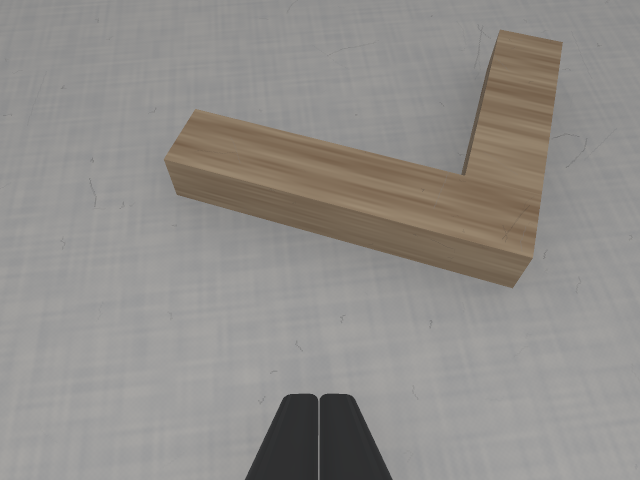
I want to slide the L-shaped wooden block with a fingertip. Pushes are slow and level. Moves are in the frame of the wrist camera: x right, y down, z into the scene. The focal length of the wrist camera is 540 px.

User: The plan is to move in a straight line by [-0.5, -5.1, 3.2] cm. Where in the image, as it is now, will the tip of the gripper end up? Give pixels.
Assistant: [300, 162]

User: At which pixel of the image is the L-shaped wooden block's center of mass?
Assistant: [415, 164]

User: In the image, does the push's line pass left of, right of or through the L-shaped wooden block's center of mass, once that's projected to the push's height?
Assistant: Left of it

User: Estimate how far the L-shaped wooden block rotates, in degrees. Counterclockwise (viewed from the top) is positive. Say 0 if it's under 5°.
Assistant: -20

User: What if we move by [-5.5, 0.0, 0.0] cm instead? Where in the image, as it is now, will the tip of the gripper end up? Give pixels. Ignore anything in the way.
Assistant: [33, 404]
